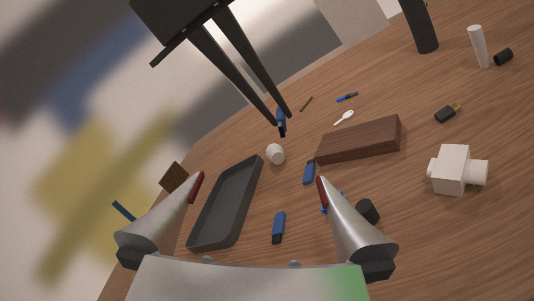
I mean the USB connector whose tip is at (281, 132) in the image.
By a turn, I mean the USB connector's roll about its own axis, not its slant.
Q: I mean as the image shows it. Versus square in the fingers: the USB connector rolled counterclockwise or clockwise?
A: Clockwise
